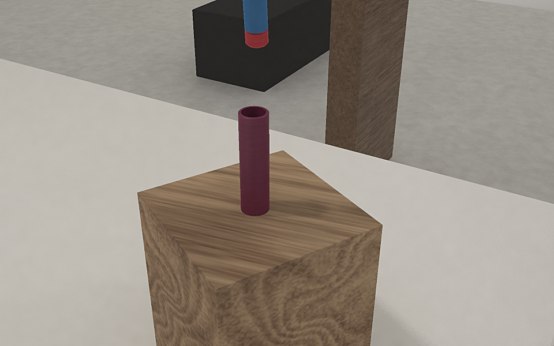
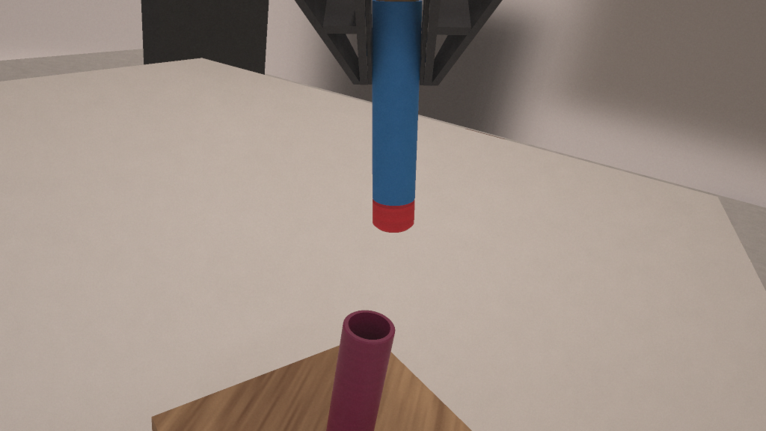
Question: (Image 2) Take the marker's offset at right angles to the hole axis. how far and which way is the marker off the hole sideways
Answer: 1.4 mm right
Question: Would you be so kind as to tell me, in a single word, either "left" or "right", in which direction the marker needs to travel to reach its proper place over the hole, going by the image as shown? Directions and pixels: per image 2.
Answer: left
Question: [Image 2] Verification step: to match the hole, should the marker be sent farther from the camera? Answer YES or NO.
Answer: YES
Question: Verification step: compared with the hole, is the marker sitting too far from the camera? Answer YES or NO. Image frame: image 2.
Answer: NO
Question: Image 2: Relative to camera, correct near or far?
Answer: Far
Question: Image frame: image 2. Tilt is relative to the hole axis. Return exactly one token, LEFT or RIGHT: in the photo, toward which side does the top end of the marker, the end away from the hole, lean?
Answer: LEFT
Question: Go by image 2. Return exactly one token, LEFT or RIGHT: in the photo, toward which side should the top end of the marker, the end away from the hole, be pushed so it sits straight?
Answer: RIGHT
